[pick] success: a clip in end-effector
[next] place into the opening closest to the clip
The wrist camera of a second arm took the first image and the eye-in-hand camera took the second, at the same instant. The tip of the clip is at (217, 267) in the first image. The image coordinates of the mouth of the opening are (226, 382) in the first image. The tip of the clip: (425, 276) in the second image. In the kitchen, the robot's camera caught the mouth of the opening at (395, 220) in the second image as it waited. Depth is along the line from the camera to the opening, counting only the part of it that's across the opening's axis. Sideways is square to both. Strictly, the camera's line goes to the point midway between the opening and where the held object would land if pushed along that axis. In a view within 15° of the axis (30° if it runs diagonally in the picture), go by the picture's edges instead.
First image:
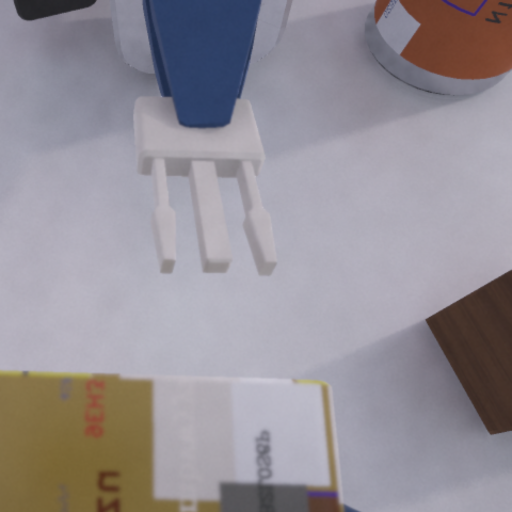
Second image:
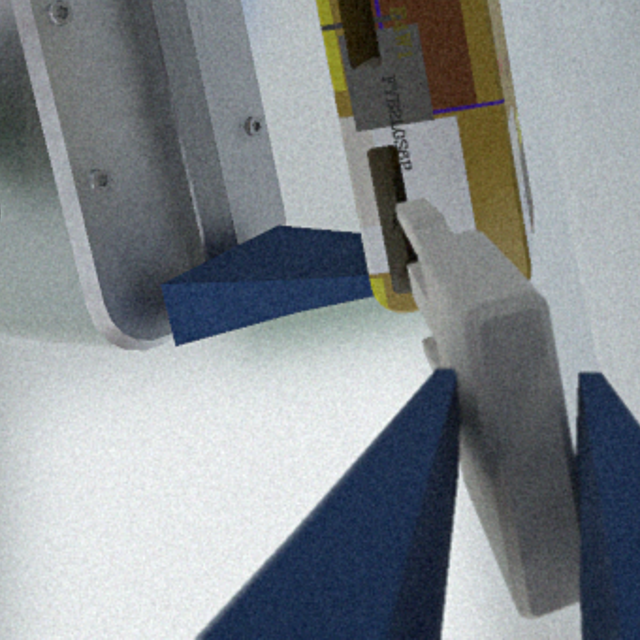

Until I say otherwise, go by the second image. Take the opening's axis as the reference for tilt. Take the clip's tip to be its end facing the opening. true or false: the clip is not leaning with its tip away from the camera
false
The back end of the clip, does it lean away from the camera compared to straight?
No
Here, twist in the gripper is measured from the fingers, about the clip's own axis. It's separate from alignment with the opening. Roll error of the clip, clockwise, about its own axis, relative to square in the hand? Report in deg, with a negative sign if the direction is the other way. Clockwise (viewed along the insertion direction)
-11
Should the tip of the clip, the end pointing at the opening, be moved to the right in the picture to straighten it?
Yes
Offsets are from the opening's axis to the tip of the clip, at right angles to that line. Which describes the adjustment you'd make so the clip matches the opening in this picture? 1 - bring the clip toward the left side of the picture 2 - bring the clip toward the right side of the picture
1
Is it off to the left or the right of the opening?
right
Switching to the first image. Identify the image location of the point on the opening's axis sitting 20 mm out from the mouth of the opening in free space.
(221, 268)
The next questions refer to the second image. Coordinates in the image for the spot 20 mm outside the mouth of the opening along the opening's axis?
(371, 265)
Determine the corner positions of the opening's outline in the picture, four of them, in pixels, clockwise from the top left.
(365, 148), (397, 144), (424, 290), (393, 295)
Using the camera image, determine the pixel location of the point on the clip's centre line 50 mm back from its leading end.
(534, 461)
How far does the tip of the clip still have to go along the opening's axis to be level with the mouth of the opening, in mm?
23.3 mm
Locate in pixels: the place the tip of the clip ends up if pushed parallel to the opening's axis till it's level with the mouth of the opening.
(444, 222)
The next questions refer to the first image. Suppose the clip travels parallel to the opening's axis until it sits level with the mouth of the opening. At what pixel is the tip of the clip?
(223, 389)
